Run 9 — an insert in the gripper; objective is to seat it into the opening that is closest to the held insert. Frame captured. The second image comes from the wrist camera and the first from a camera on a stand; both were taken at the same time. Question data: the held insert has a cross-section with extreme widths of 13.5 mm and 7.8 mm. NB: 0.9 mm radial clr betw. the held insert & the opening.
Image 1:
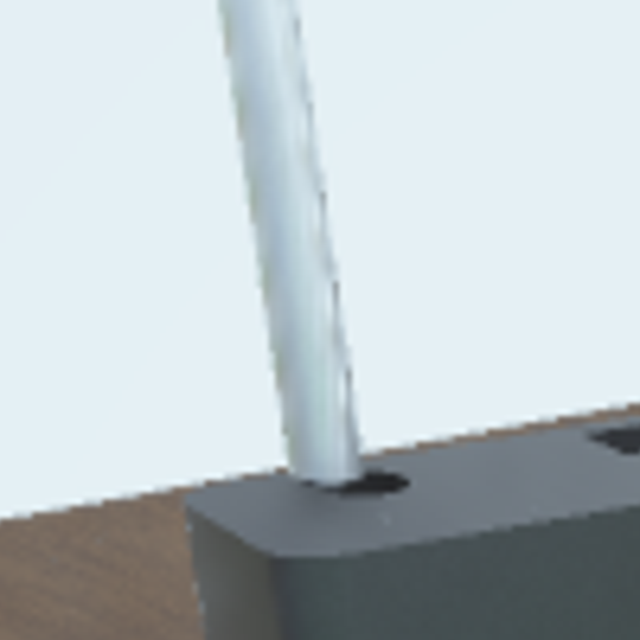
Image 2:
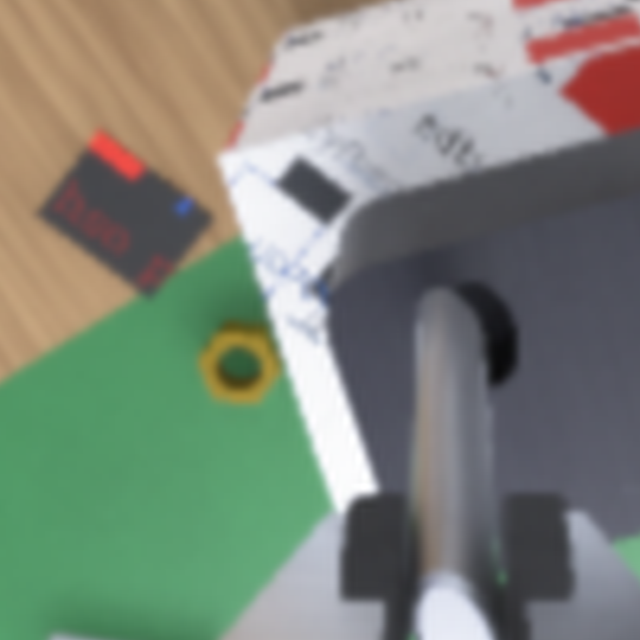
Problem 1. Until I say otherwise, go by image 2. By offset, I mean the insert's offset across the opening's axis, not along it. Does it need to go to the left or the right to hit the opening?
right

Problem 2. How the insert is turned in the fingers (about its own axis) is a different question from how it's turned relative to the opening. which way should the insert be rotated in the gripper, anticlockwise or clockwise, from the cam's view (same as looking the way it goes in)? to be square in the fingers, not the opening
clockwise

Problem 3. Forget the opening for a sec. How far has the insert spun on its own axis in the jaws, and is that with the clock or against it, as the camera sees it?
20 degrees against the clock
